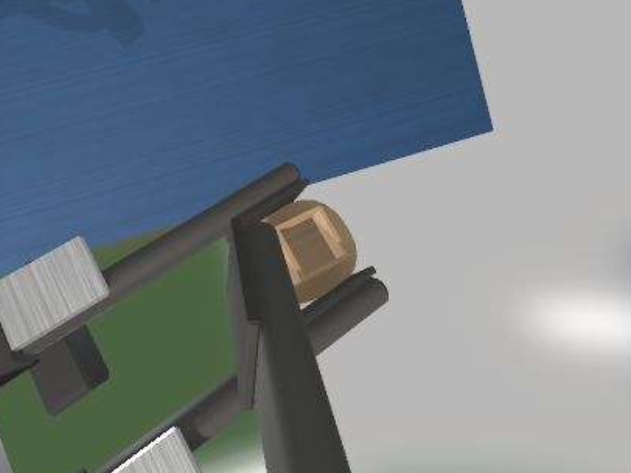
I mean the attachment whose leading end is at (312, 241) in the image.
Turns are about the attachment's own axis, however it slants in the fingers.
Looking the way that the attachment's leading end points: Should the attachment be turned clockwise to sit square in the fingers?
Yes
